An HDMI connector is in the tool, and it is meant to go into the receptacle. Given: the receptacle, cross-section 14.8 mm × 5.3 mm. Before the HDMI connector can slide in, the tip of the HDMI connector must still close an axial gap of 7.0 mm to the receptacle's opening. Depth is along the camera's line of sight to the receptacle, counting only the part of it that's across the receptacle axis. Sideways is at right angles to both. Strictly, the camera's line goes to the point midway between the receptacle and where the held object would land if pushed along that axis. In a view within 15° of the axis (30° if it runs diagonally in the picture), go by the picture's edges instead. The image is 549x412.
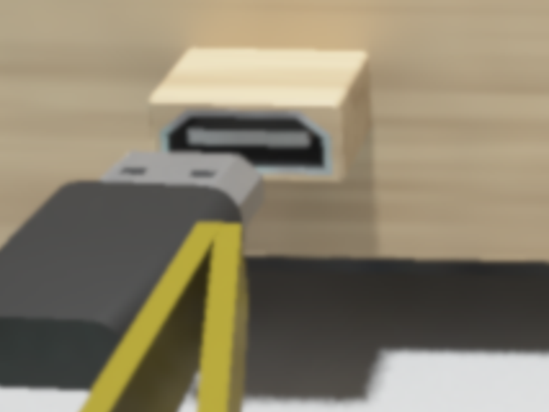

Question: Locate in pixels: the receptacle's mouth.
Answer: [245, 141]
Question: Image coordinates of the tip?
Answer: [187, 174]
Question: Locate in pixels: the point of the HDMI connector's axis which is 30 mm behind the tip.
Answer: [40, 348]
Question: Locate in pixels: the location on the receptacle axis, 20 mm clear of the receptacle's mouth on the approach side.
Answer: [176, 247]
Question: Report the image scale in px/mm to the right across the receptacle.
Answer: 10.7
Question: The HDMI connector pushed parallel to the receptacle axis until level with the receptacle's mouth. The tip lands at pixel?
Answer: [211, 140]
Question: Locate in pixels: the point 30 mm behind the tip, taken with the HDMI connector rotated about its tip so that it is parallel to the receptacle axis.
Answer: [59, 358]
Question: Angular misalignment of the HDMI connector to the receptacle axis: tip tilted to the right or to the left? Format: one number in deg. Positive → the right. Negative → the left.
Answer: 3
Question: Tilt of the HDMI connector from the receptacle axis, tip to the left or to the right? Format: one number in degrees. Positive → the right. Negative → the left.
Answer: 3
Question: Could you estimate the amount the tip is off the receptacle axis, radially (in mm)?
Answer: 3.2 mm
